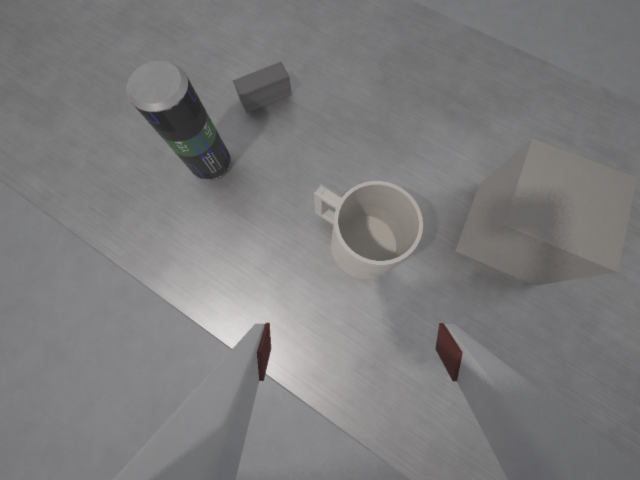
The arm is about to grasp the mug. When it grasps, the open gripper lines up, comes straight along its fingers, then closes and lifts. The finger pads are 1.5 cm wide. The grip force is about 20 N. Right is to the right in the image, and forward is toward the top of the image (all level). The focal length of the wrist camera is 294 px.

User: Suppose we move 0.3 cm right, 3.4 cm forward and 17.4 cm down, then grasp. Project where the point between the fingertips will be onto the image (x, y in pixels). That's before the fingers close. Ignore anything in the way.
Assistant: (338, 294)

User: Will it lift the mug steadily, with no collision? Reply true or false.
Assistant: false

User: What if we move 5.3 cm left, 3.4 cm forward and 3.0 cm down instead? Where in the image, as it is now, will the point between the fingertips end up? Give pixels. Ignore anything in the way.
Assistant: (257, 273)

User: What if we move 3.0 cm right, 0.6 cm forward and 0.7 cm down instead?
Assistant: (412, 321)

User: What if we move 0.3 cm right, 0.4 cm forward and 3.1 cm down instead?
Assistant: (353, 325)

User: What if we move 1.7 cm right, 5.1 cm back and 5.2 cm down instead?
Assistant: (375, 421)
